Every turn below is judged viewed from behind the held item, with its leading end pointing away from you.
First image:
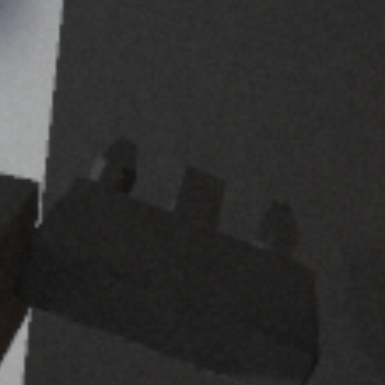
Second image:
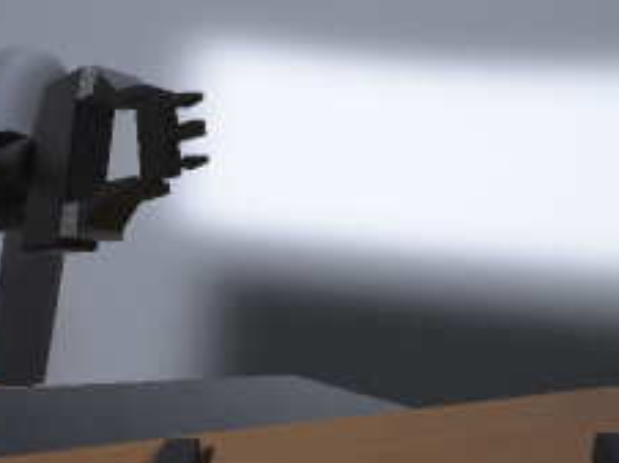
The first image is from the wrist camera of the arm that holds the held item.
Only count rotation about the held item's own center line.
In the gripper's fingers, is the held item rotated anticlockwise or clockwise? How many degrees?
clockwise, 11.3°

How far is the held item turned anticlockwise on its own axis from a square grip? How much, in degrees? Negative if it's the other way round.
-11.3
